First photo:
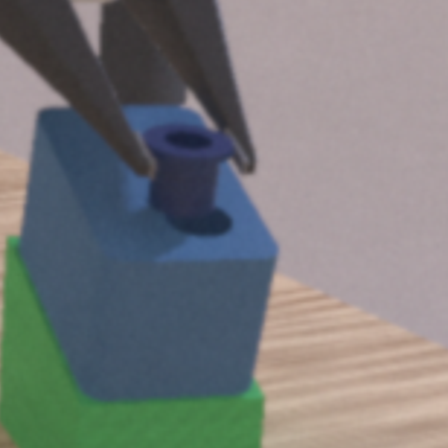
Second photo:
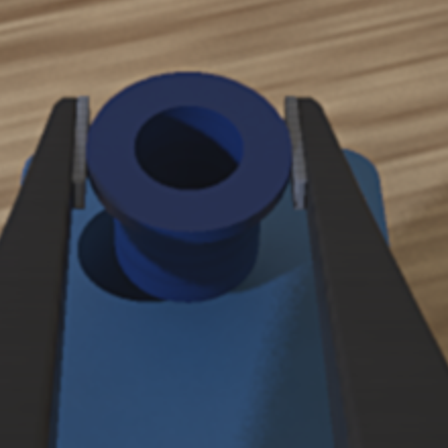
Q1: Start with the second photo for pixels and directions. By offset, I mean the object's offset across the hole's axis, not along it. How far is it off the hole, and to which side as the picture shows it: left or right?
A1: 4 mm to the right
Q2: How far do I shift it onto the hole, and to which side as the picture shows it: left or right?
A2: 4 mm to the left
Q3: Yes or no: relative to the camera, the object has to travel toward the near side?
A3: No
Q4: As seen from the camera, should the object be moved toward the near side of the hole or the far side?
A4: far
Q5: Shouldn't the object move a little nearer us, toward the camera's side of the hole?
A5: No
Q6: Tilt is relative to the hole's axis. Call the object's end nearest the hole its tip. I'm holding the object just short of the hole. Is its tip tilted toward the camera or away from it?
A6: Away from the camera.
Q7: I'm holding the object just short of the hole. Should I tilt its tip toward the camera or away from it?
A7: Toward the camera.
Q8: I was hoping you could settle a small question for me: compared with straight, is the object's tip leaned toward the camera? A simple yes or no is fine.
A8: No
